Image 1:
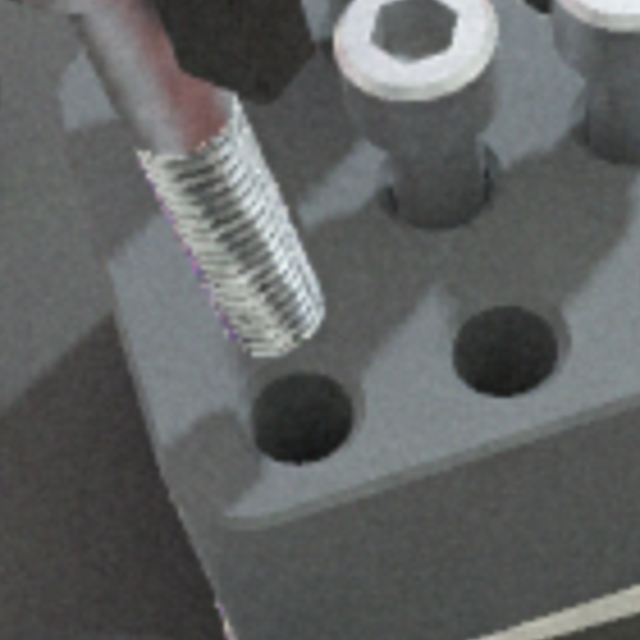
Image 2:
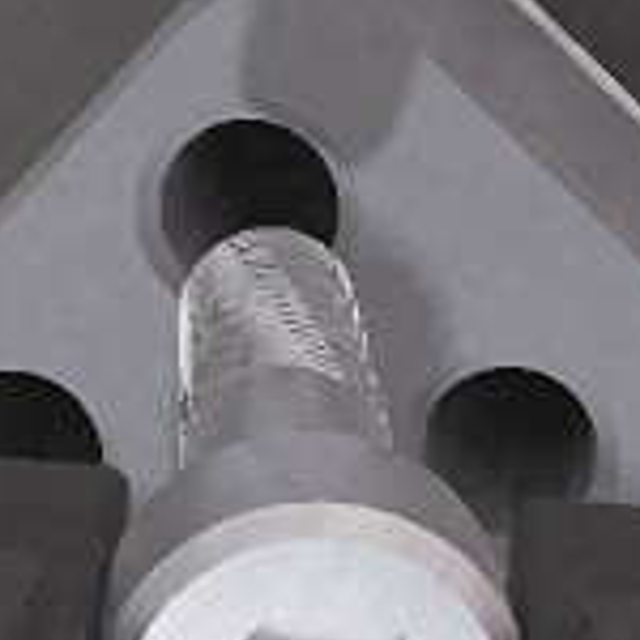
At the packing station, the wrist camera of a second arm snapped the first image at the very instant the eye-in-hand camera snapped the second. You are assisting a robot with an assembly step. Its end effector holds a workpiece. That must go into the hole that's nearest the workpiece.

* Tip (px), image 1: (276, 317)
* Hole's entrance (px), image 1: (299, 411)
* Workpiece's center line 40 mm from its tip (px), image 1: (157, 65)
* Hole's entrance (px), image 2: (246, 213)
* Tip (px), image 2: (269, 311)
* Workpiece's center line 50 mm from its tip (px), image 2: (298, 576)
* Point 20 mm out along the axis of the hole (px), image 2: (203, 277)
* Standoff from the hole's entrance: 12.6 mm
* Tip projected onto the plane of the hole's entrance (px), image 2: (292, 269)
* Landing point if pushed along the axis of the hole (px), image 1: (293, 375)

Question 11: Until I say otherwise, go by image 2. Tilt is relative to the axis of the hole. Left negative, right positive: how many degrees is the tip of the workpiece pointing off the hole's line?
-8.9°

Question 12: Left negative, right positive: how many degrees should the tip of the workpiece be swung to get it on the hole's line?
8.9°

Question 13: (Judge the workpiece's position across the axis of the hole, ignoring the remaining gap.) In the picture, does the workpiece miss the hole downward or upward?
It misses downward in the picture.

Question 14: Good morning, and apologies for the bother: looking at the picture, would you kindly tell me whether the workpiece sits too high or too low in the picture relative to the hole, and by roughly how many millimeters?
Too low, by 4.0 mm

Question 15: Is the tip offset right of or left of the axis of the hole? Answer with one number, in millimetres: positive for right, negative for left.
3.2

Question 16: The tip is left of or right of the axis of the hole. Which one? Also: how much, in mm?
Right, 3.2 mm

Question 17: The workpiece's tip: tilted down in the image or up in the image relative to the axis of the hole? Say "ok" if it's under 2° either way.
ok

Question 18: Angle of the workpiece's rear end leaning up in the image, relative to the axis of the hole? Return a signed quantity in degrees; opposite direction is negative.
-1.1
